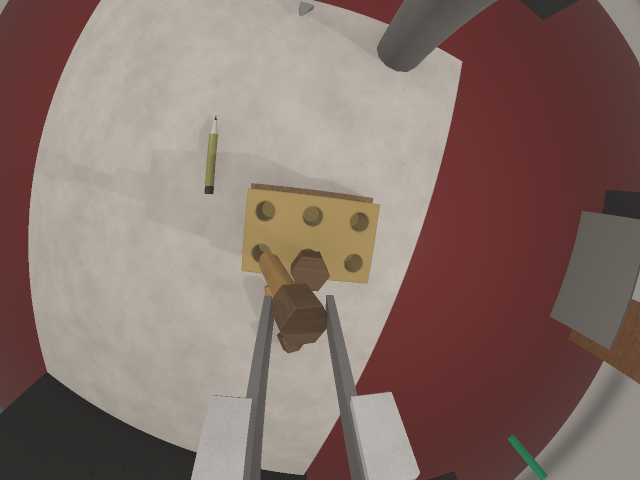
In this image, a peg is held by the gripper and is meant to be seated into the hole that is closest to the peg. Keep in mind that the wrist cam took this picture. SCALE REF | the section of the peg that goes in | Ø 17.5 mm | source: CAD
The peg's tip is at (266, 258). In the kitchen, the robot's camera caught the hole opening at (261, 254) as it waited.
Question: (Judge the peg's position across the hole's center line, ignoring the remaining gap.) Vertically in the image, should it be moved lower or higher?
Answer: Lower
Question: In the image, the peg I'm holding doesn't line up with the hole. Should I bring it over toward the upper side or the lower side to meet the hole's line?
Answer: lower
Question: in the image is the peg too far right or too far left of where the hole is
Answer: too far right
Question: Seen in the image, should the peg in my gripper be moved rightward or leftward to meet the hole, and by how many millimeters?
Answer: Leftward, 8 mm
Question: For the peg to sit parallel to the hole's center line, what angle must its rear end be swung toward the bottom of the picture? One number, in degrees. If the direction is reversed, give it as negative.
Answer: -11
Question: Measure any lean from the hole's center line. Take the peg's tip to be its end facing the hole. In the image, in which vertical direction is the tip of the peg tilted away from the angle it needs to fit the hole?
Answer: Up
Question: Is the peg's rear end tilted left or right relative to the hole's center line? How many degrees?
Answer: 19° right
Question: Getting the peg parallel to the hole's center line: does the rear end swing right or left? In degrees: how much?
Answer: 19° left
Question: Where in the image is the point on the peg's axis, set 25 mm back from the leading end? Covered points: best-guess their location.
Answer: (273, 271)
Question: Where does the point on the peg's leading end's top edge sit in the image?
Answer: (266, 251)
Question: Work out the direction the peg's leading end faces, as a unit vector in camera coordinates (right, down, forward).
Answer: [-0.40, -0.33, 0.86]
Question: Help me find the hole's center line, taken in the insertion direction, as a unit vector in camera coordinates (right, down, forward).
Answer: [-0.08, -0.17, 0.98]
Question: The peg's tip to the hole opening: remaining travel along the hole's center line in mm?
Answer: Hard to tell at this size: probably 3 to 28 mm. A closer look would settle it.
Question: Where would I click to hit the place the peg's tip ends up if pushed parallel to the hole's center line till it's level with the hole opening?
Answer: (269, 252)
